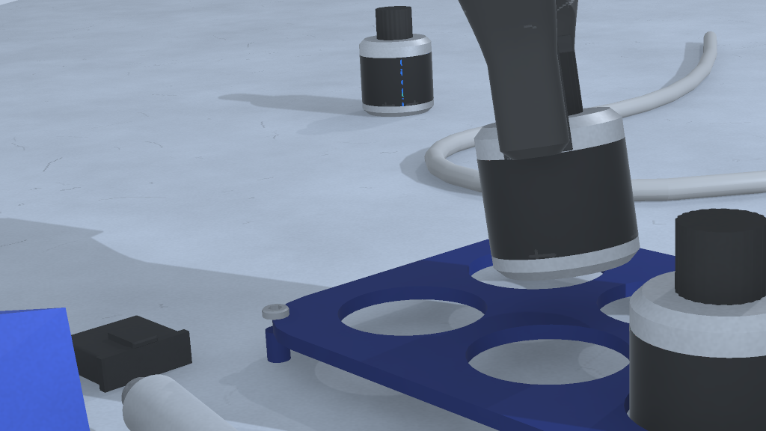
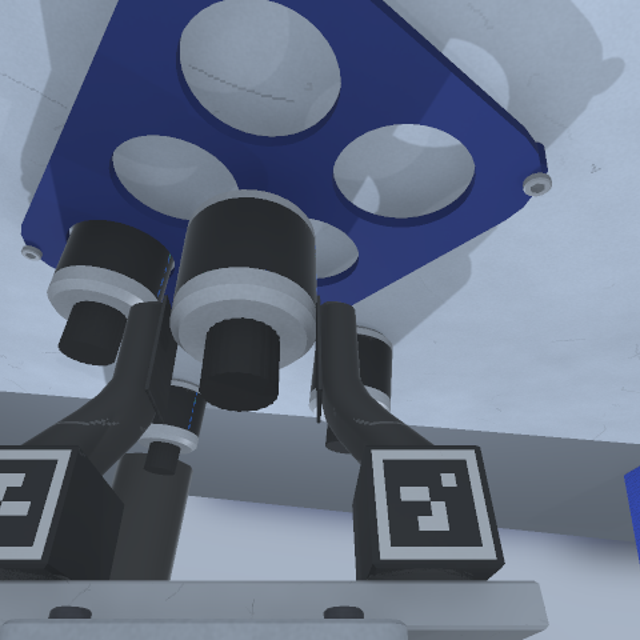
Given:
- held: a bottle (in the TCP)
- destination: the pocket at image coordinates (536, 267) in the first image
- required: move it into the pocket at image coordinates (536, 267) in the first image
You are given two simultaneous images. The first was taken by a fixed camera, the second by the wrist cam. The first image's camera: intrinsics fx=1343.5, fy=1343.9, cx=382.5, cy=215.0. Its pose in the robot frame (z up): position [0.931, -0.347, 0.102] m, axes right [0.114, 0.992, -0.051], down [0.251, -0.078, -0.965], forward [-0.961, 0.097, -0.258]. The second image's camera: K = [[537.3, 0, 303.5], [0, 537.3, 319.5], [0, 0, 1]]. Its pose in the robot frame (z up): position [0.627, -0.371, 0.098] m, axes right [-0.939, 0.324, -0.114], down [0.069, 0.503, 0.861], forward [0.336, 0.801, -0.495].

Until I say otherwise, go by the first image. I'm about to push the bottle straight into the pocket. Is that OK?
No. Tilt the bottle's back end 7° right and 7° toward the camera, pivoting on its leading end. Shift the bottle 7 mm left and 34 mm away from the camera. Then slide it straight in.
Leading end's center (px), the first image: (567,266)
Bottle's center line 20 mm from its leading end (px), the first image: (553,167)
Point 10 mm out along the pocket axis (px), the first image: (535,225)
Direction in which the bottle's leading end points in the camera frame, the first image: [0.16, 0.98, 0.12]
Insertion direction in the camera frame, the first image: [0.05, 0.96, 0.26]
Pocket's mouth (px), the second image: (402,181)
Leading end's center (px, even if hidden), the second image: (252,234)
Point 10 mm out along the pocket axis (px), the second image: (400,215)
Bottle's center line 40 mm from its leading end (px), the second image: (239,382)
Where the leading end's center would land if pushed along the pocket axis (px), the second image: (259,199)
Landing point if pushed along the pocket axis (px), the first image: (568,316)
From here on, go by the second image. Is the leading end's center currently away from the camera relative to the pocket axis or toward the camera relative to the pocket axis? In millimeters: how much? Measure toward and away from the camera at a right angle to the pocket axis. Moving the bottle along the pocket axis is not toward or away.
Away, 12 mm
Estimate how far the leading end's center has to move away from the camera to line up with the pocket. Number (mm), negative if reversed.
-12
